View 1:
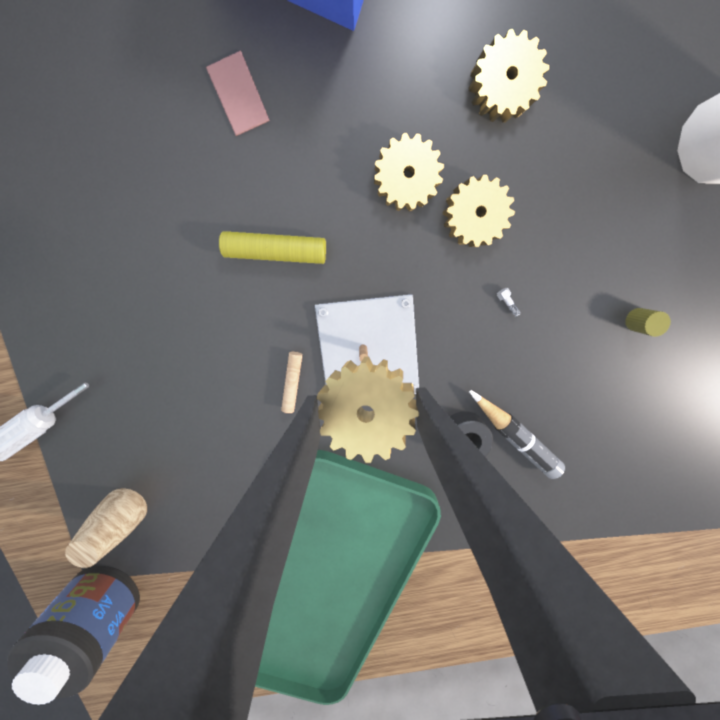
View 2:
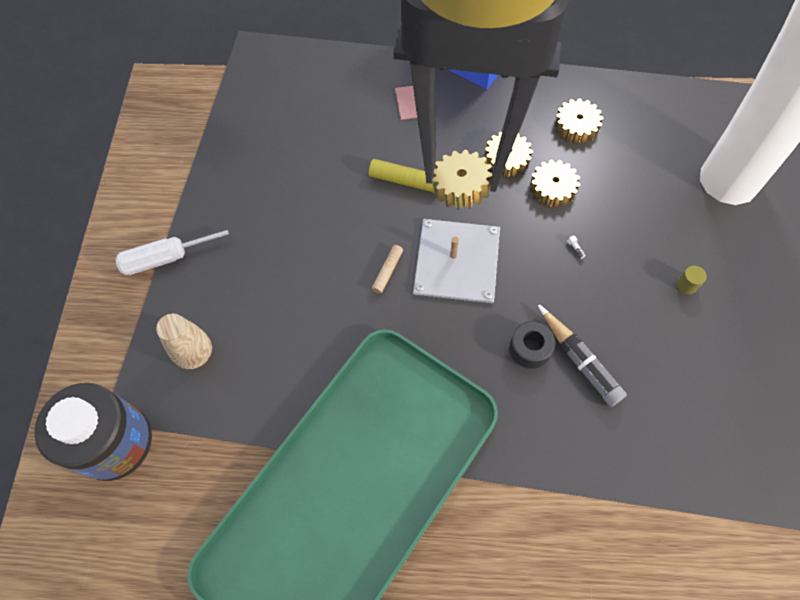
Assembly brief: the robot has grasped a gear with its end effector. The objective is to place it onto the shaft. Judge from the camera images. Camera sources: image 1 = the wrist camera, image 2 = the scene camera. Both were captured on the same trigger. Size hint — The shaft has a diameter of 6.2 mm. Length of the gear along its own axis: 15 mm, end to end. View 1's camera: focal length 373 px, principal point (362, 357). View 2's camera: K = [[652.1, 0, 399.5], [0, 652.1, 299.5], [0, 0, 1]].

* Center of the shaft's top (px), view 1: (363, 358)
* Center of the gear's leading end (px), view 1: (369, 403)
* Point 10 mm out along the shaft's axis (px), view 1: (364, 362)
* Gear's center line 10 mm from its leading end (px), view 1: (366, 410)
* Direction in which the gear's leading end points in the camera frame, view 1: [0.11, -0.19, 0.98]
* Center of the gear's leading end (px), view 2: (462, 186)
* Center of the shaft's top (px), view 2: (455, 239)
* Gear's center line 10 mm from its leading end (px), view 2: (461, 177)
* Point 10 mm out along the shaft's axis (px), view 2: (455, 233)
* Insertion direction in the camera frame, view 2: [0.02, 0.41, 0.91]
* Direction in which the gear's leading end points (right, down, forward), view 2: [0.13, 0.50, 0.86]
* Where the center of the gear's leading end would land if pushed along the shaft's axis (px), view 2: (456, 239)
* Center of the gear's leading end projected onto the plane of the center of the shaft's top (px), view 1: (365, 358)
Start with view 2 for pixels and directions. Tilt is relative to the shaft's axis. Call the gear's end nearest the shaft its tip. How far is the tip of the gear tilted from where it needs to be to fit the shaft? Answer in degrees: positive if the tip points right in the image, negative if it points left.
+7°
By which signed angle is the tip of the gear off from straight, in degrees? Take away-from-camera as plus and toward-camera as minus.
-5°
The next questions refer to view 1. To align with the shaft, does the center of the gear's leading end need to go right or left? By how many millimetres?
Left, 1 mm
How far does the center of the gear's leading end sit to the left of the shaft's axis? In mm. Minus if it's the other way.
-1
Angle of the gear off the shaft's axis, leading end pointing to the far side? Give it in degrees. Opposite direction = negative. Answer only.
5
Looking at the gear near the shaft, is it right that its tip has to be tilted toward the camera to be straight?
Yes
